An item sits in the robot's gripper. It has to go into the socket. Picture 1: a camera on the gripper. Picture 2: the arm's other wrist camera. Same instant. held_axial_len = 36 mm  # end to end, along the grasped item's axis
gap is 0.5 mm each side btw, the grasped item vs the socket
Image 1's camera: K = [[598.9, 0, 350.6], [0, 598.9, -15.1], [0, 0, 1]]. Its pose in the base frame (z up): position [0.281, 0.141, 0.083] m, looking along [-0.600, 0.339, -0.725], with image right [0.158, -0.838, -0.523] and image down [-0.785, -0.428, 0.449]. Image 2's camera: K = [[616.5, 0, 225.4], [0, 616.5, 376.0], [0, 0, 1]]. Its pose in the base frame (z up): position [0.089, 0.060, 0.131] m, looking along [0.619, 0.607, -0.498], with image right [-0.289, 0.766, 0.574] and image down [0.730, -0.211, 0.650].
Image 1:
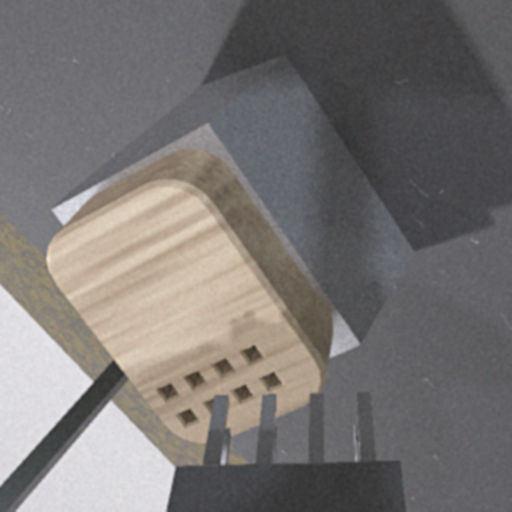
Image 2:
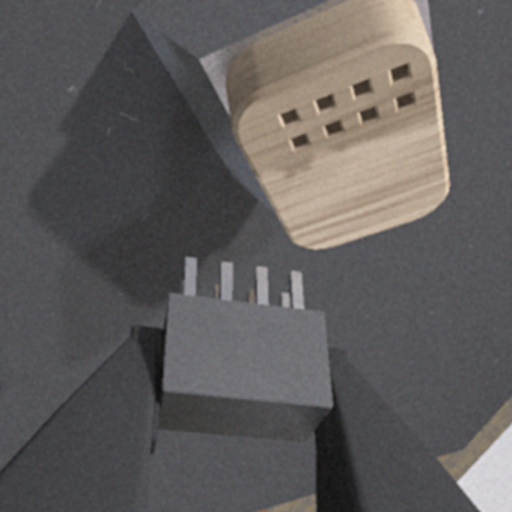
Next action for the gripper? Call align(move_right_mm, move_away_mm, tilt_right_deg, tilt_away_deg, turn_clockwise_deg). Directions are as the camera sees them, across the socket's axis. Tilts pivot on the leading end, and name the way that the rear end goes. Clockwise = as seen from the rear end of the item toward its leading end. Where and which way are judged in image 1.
align(-15.5, 30.5, -9, -4, -34)
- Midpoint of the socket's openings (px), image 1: [219, 387]
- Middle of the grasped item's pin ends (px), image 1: [293, 415]
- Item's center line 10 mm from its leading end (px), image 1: [290, 479]
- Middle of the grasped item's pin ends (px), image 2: [239, 279]
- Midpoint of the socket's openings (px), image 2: [347, 110]
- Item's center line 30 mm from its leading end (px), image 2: [240, 392]
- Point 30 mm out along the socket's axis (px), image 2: [377, 221]
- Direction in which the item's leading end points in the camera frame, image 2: [0.01, -0.86, 0.51]
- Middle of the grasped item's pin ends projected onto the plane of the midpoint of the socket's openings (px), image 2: [226, 188]
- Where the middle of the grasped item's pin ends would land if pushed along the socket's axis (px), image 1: [317, 300]
